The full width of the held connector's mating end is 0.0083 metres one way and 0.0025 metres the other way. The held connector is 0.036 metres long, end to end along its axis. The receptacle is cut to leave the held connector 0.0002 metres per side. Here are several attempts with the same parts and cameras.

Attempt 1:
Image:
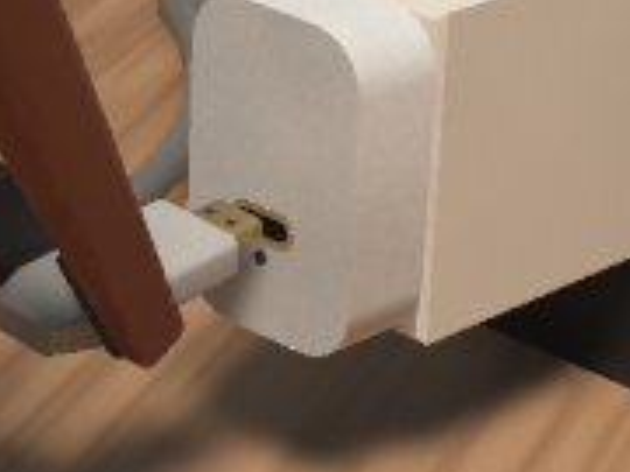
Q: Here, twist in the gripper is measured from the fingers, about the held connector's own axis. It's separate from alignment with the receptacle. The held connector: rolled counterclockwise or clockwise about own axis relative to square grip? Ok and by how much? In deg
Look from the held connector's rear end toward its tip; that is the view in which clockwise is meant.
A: 0°

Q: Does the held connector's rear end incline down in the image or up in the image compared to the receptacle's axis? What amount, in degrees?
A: down, 5°

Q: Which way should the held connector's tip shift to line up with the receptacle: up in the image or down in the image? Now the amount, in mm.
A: down, 2.0 mm
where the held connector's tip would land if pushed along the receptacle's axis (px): [250, 211]
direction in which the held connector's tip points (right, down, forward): [0.66, -0.41, 0.63]

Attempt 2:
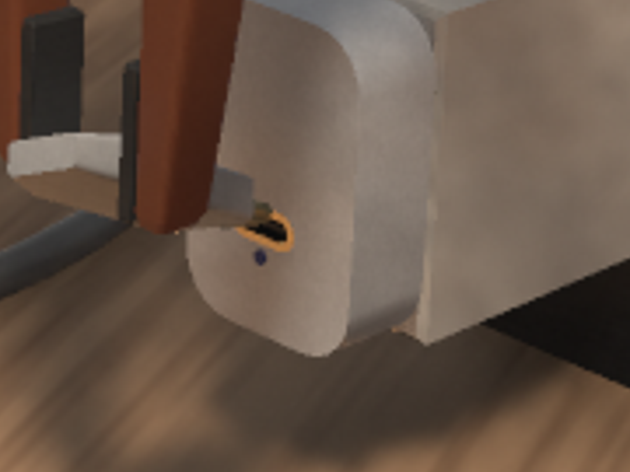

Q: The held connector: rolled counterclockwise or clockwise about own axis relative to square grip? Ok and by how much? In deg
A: counterclockwise, 25°

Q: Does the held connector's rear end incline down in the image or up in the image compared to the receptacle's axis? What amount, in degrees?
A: up, 23°

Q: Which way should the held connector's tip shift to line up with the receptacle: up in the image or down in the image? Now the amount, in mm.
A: down, 1.7 mm
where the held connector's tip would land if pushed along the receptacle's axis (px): [298, 197]
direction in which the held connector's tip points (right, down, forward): [0.56, 0.11, 0.82]

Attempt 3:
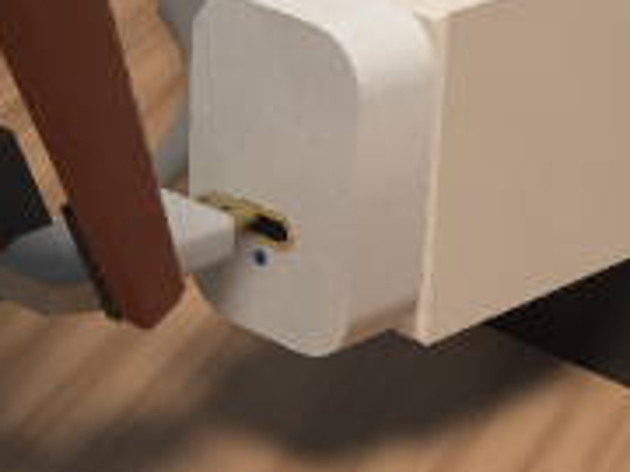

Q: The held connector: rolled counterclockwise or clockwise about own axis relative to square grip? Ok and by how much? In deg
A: 0°

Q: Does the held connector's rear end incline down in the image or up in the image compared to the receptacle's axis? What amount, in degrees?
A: down, 1°

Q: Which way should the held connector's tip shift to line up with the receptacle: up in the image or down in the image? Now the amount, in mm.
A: down, 3.4 mm
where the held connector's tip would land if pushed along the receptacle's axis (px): [237, 204]
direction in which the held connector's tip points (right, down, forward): [0.63, -0.33, 0.70]

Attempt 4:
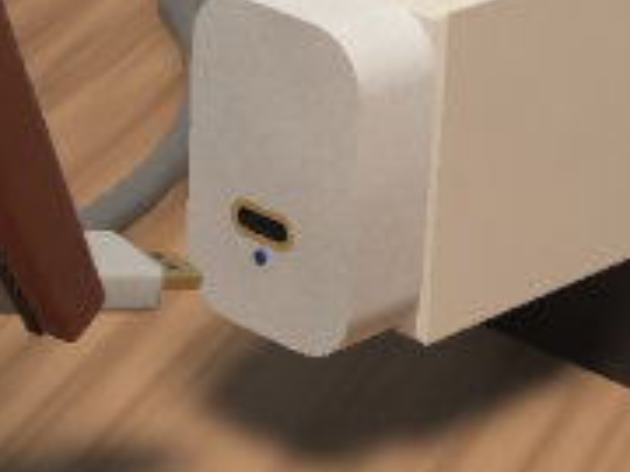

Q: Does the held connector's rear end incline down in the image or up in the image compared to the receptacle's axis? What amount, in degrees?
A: up, 17°

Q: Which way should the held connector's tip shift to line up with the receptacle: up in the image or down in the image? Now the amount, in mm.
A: up, 2.0 mm
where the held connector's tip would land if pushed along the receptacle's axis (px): [259, 243]
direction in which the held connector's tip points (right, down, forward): [0.82, -0.05, 0.58]

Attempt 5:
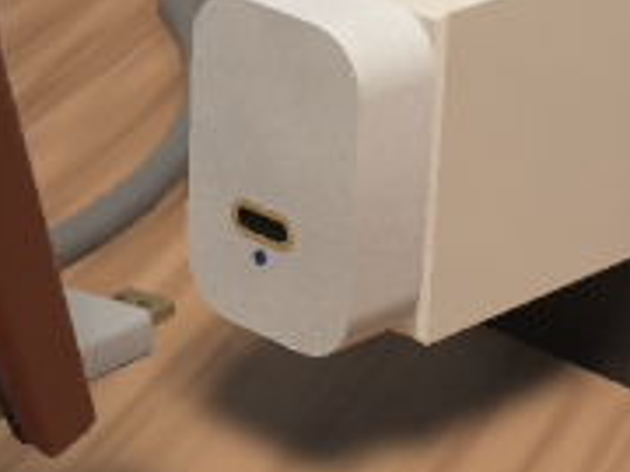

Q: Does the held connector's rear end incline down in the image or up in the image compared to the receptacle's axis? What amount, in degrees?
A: down, 2°

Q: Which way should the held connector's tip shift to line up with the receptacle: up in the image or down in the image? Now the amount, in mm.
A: up, 4.0 mm
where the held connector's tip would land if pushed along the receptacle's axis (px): [270, 256]
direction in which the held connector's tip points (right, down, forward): [0.61, -0.35, 0.72]

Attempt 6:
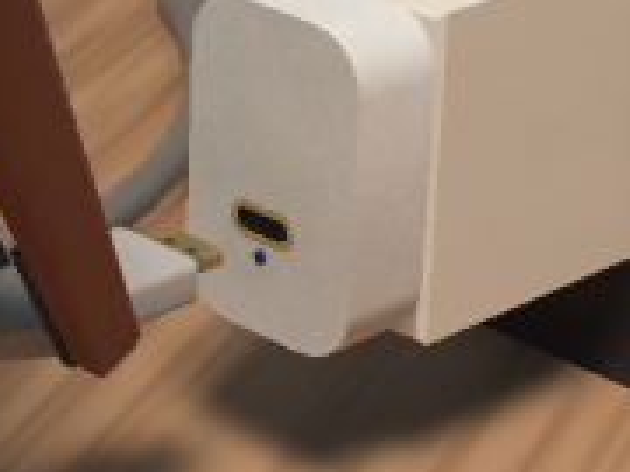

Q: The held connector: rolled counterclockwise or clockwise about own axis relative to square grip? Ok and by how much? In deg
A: 0°

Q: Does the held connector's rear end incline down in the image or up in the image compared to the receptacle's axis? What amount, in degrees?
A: 0°

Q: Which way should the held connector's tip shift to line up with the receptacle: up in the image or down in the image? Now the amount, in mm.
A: 0.0 mm
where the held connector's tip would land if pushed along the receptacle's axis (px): [262, 225]
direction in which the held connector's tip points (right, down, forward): [0.66, -0.32, 0.68]

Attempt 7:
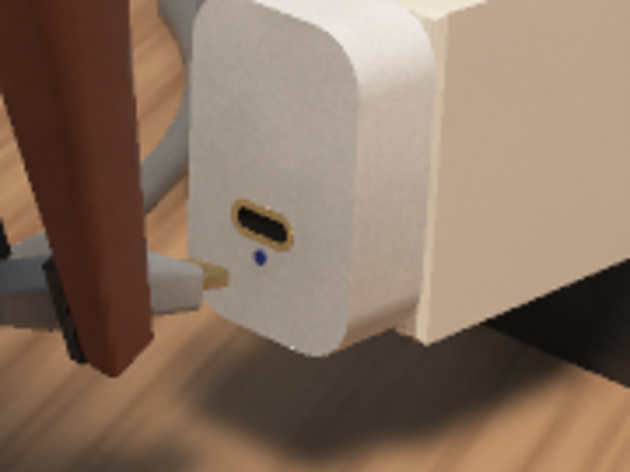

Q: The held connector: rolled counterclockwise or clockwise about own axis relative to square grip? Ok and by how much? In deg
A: counterclockwise, 18°

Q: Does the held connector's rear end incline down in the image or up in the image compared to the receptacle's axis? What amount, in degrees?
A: up, 10°

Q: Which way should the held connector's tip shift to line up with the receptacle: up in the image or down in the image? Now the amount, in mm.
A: up, 3.0 mm
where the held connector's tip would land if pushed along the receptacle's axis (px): [261, 251]
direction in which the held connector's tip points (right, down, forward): [0.67, -0.15, 0.73]
